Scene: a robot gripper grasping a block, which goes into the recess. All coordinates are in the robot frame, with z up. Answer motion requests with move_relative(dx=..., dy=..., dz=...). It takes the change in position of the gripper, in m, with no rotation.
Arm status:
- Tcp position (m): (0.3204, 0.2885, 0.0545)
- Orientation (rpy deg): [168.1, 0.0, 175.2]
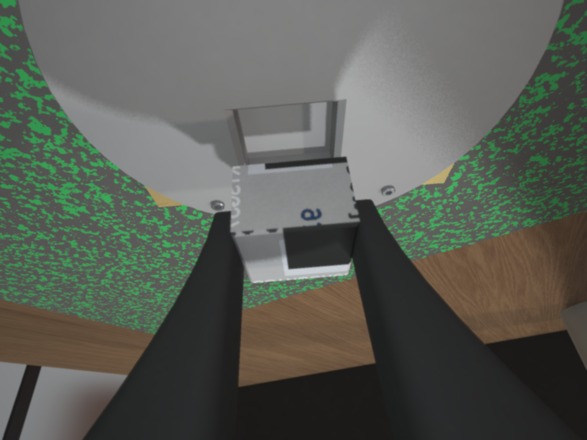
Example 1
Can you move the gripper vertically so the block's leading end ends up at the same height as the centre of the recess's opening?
move_relative(dx=0.0000, dy=0.0000, dz=-0.0180)

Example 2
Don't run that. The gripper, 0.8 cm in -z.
move_relative(dx=0.0000, dy=0.0000, dz=-0.0080)
